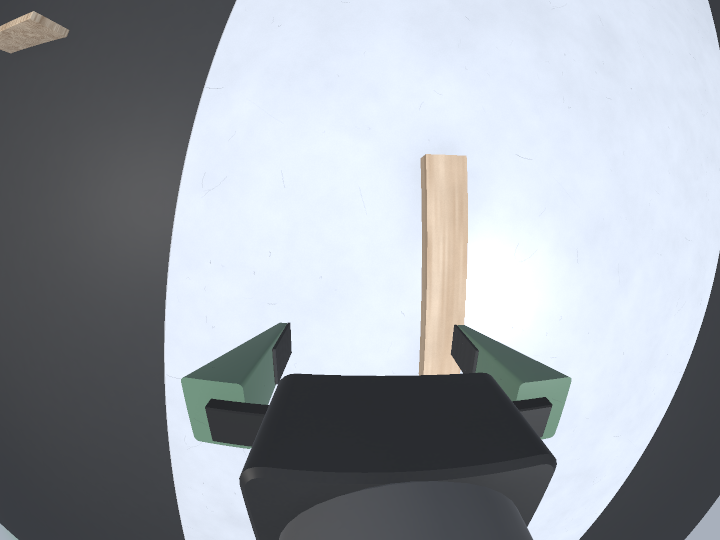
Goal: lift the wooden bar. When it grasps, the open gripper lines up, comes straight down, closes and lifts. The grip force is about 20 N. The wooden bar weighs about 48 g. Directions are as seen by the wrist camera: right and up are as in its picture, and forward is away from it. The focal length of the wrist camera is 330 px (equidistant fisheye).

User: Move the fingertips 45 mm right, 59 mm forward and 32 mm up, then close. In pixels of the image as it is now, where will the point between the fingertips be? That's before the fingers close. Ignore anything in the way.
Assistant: (435, 274)

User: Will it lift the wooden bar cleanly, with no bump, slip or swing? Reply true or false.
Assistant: true

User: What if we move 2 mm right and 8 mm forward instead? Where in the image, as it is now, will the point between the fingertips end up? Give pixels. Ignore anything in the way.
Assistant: (375, 336)

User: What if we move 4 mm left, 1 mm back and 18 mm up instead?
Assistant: (365, 304)
